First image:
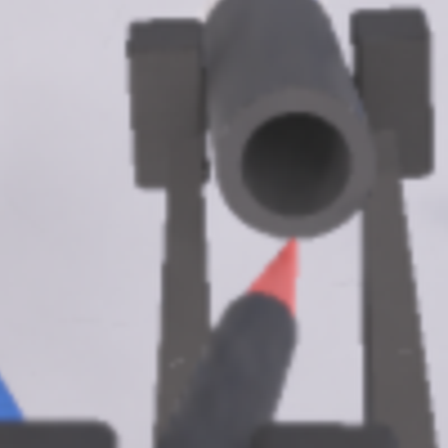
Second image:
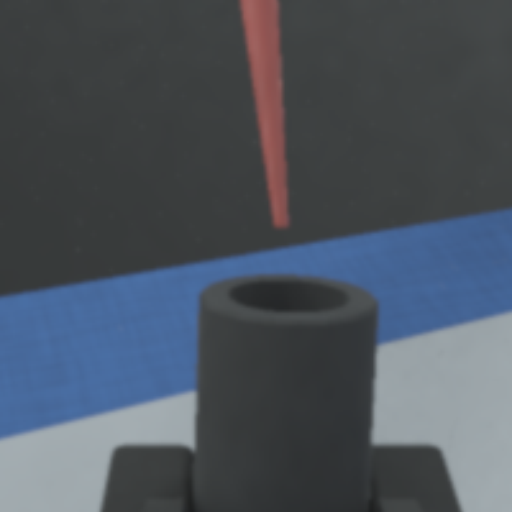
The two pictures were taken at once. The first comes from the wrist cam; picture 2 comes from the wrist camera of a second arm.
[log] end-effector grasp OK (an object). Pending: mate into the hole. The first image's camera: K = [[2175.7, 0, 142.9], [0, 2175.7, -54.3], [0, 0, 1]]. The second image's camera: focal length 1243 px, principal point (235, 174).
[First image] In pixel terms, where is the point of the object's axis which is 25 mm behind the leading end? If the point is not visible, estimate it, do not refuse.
(277, 281)
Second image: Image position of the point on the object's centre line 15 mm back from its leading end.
(266, 77)
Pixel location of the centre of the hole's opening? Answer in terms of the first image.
(296, 164)
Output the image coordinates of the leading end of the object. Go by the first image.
(292, 244)
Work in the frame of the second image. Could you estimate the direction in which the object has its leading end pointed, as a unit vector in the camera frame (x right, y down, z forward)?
[0.10, 0.99, -0.05]
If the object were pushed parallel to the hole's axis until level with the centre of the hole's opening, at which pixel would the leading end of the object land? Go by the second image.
(278, 312)
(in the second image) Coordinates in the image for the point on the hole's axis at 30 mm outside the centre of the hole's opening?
(299, 10)
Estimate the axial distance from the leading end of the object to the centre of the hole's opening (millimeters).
8.9
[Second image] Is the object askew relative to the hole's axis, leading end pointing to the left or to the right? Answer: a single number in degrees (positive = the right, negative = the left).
8
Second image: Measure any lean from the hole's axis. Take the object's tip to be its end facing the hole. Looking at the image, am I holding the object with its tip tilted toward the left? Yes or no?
No
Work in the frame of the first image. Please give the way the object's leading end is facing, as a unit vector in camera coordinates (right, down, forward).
[0.13, -0.02, 0.99]
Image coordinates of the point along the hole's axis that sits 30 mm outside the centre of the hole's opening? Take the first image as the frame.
(318, 258)
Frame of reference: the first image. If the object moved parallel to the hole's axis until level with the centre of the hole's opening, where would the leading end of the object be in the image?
(286, 217)
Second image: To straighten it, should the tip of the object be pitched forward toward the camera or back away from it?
The tip should be pitched back away from the camera.
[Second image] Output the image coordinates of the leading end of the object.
(281, 226)
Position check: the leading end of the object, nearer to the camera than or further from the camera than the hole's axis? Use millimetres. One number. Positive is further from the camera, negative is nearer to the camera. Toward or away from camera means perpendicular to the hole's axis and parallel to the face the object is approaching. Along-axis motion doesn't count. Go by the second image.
-6.5
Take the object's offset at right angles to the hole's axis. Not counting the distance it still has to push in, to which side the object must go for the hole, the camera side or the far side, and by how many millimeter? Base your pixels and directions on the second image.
To the far side, 6.5 mm.
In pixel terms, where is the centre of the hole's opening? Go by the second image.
(288, 295)
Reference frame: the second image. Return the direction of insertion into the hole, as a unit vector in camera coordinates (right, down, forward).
[-0.03, 0.98, 0.17]
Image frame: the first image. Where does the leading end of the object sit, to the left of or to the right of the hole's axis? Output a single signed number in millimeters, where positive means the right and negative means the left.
-2.4
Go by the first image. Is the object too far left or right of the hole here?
left
